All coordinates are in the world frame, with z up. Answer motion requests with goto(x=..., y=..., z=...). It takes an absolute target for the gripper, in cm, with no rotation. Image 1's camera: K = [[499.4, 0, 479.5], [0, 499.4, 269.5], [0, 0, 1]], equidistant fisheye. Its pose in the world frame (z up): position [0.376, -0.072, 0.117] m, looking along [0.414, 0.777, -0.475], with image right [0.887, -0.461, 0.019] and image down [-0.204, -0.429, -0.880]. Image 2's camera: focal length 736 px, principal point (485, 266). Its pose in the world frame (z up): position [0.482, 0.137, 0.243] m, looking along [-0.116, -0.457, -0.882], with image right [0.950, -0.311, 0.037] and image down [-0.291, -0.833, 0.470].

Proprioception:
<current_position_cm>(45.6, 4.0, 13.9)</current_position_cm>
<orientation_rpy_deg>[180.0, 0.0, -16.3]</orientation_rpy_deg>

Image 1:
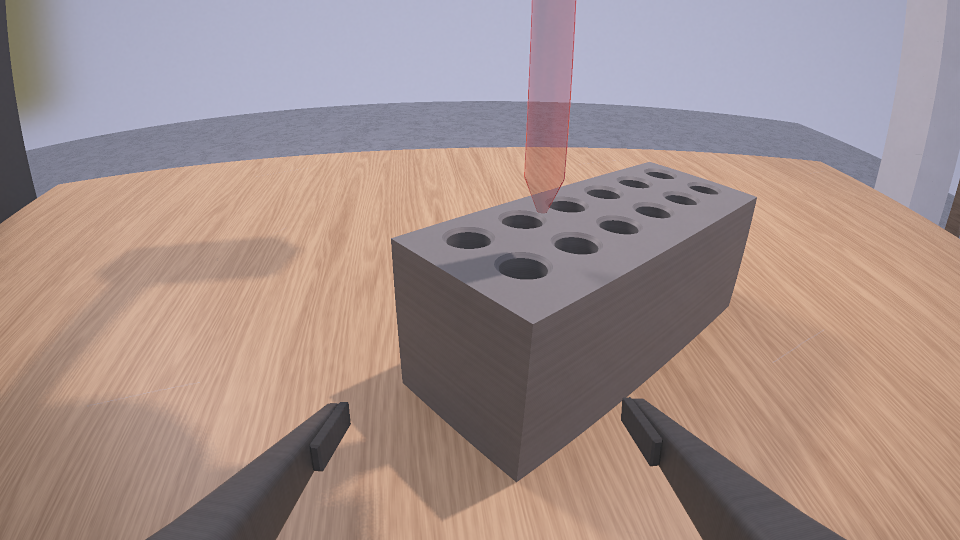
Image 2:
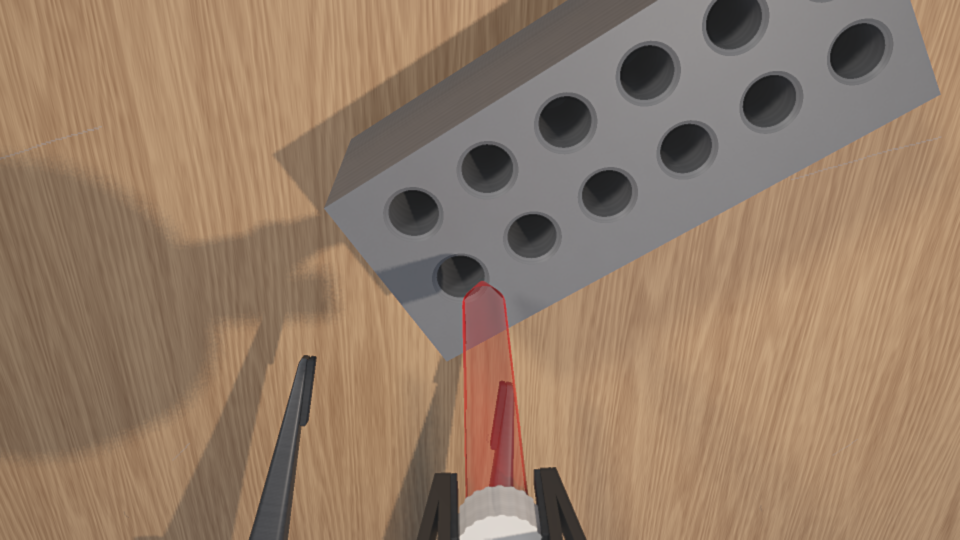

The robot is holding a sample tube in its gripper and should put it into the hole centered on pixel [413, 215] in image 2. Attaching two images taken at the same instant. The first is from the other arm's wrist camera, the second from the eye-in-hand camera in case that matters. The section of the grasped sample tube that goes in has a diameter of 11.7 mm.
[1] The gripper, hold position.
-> goto(x=45.6, y=4.0, z=13.9)
